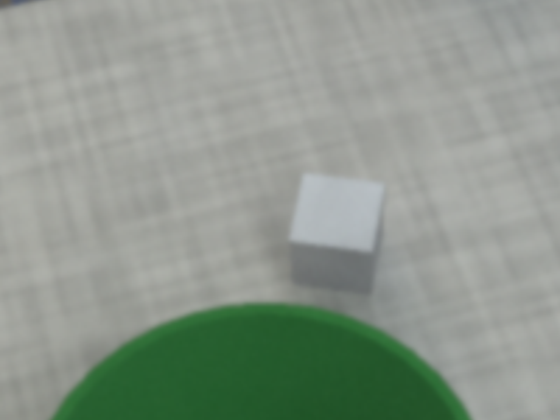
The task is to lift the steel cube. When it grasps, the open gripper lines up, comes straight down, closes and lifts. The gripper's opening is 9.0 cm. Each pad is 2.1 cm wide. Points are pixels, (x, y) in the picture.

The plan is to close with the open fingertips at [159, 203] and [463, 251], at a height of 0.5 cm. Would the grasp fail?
No
